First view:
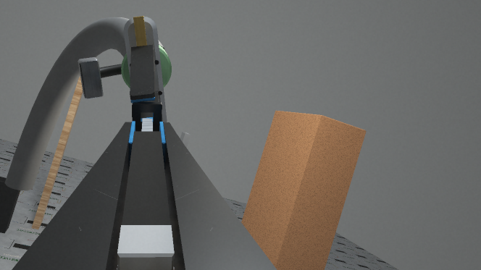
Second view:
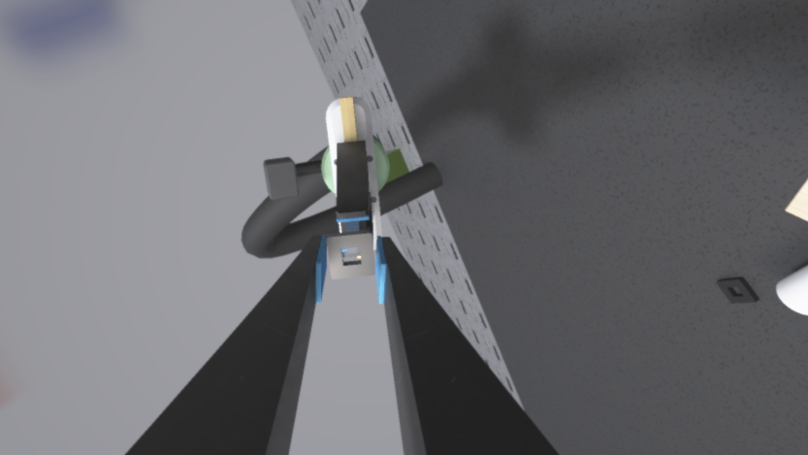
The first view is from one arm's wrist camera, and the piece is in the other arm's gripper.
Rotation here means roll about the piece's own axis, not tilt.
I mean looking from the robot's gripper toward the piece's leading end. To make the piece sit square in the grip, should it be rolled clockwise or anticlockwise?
clockwise
